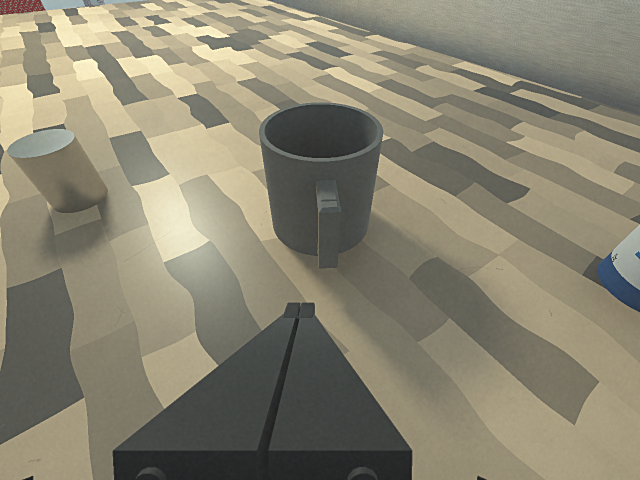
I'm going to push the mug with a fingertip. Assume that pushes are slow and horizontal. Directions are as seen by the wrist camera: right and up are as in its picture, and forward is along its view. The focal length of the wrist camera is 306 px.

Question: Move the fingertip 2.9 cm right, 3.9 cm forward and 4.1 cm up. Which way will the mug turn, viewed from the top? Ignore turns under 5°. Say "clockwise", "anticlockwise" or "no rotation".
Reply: anticlockwise
